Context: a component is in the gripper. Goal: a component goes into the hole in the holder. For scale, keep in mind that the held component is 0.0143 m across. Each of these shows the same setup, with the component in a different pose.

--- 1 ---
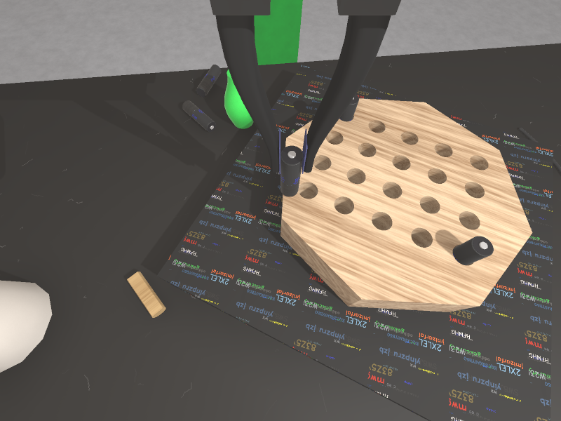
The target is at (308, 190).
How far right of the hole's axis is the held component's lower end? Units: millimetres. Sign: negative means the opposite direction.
-15.0
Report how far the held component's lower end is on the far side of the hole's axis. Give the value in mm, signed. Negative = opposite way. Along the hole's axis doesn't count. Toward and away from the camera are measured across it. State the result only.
-3.2

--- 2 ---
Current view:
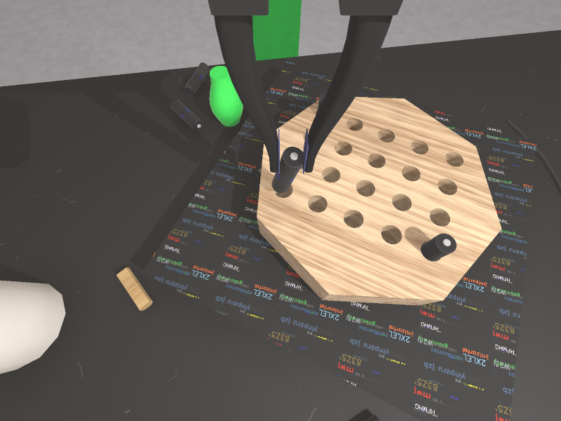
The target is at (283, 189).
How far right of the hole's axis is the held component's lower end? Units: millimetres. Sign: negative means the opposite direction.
-2.4
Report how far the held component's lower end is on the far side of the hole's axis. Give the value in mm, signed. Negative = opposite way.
-1.6

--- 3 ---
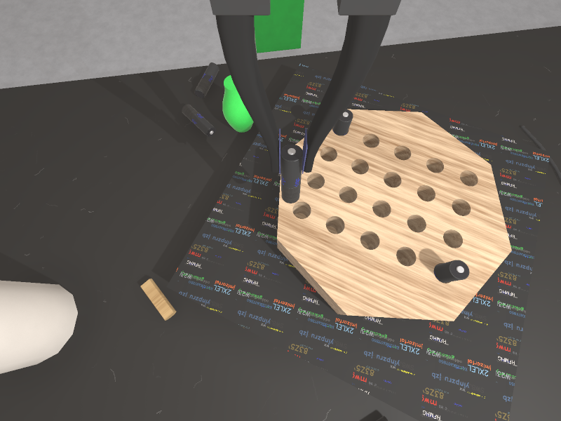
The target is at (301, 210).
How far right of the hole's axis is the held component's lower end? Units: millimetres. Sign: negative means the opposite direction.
-10.9
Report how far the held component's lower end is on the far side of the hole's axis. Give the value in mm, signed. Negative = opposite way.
1.9

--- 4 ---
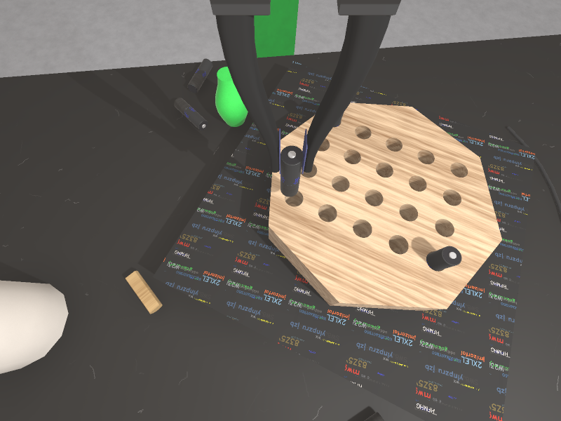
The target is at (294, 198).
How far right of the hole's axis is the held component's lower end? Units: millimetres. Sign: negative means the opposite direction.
-5.0

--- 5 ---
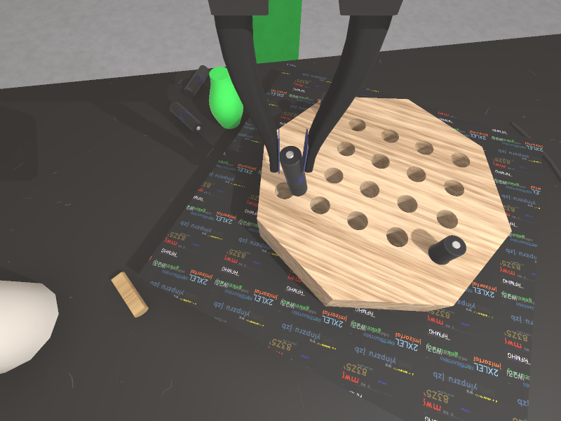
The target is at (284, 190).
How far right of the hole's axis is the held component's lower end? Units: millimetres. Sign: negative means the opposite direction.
11.0

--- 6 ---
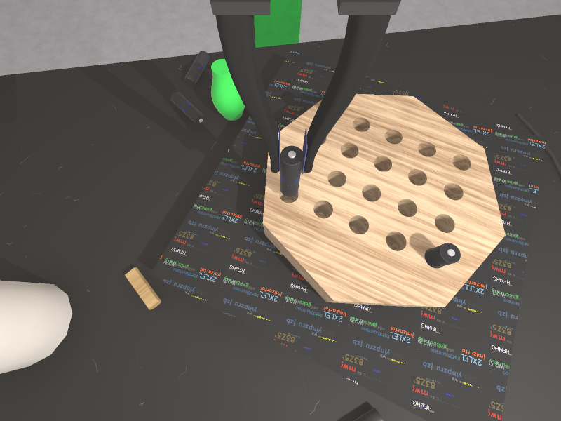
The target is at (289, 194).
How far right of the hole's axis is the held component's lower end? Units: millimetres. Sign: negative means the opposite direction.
0.0
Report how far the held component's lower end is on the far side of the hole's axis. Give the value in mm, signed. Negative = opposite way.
0.0
